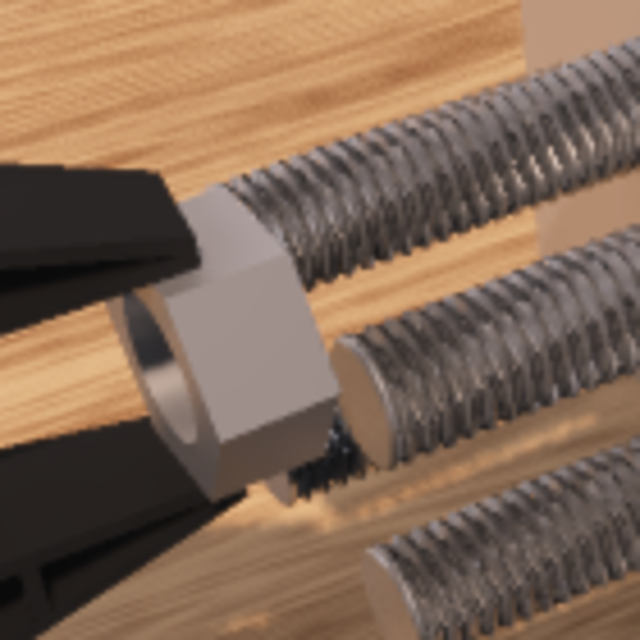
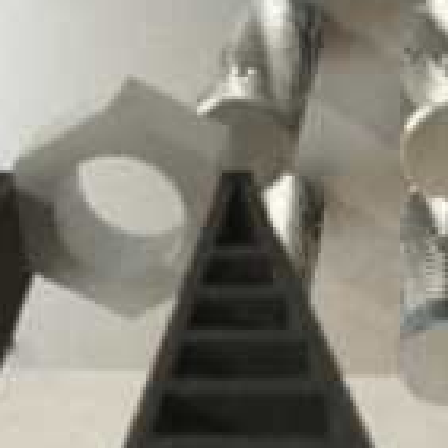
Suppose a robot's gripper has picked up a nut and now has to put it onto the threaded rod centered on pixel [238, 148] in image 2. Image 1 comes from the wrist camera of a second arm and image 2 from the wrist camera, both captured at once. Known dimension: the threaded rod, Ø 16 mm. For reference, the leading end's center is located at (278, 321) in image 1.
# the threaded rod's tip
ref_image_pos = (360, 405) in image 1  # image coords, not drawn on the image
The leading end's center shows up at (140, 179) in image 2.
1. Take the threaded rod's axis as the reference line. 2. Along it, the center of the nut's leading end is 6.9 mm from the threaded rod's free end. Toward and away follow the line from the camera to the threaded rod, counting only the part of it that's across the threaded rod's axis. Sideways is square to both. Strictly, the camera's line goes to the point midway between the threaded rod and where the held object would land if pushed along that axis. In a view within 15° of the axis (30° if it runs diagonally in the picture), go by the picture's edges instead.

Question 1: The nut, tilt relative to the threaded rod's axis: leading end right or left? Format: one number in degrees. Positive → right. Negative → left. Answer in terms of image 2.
0
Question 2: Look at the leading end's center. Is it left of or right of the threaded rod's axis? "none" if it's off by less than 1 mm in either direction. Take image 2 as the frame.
Left
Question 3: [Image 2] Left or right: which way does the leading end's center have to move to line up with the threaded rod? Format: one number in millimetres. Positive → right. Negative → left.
10
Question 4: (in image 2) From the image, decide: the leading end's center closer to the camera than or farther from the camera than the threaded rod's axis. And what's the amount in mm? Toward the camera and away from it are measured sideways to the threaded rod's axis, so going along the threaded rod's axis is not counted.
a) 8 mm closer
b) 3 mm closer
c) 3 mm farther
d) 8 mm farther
d
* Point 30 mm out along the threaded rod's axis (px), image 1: (104, 506)
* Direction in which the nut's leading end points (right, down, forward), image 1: [0.85, -0.41, 0.34]
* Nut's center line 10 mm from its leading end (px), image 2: (125, 206)
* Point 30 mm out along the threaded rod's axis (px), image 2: (206, 234)
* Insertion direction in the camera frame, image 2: [-0.01, -0.44, 0.90]
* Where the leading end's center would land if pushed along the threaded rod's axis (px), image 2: (149, 161)
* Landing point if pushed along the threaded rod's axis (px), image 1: (337, 299)
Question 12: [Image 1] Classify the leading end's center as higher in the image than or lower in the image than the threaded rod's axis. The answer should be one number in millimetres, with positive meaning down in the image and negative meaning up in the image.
-11
